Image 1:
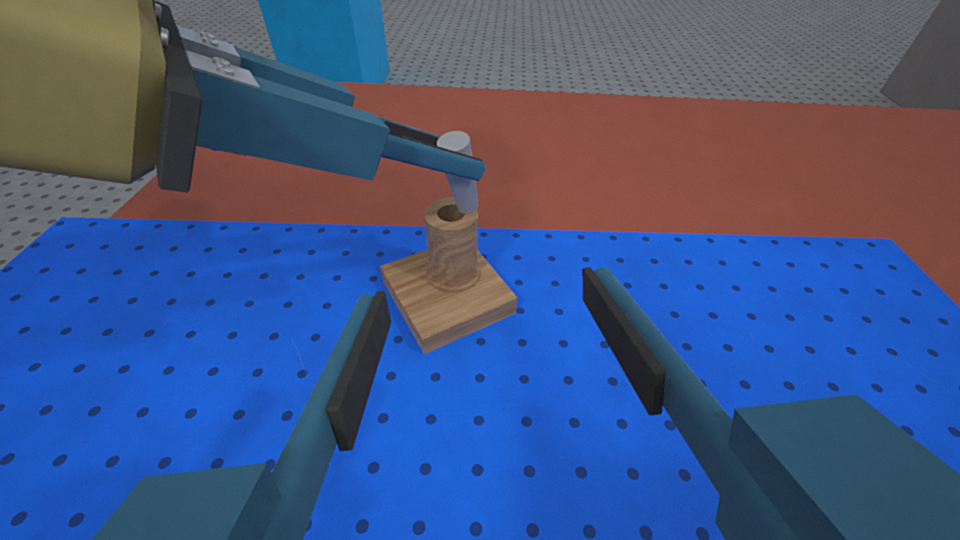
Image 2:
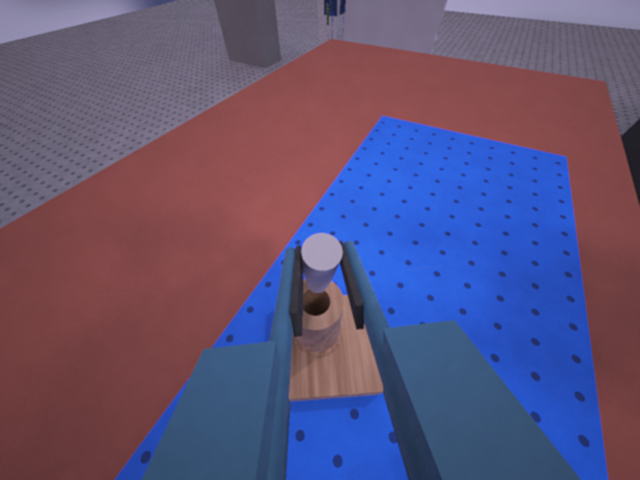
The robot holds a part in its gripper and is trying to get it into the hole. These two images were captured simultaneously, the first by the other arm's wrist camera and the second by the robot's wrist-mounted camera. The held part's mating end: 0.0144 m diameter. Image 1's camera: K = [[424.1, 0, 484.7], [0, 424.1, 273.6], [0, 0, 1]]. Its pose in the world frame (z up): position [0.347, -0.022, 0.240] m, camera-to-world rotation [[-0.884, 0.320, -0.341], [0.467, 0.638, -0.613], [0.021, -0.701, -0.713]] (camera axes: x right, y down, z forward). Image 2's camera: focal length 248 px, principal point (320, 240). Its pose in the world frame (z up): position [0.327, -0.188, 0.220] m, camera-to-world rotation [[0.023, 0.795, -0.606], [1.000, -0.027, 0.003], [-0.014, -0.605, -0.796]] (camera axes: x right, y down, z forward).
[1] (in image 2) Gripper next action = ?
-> Tilt the part's top 2.9° left and 11.7° farther from the camera, pivoting on its leading end. Move the part 1.5 mm left and 9.5 mm closer to the camera. Then push it straight in.
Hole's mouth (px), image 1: (451, 213)
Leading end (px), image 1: (467, 206)
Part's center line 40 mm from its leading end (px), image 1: (453, 144)
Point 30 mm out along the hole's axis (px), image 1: (448, 163)
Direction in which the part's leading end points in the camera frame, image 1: [0.13, 0.58, 0.80]
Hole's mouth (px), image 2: (315, 301)
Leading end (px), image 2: (317, 282)
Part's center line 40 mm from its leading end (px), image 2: (321, 253)
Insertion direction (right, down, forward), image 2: [0.01, 0.61, 0.80]
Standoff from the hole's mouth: 2.2 mm
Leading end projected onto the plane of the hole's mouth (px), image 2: (317, 284)
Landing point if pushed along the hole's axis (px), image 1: (467, 209)
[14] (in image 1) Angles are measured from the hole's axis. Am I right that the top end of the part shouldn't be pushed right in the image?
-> No
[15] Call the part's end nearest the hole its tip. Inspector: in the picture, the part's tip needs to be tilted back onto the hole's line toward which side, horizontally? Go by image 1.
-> Left
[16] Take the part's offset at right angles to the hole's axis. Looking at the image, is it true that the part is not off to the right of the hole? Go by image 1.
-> No
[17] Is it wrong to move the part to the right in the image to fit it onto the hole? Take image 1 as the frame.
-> Yes
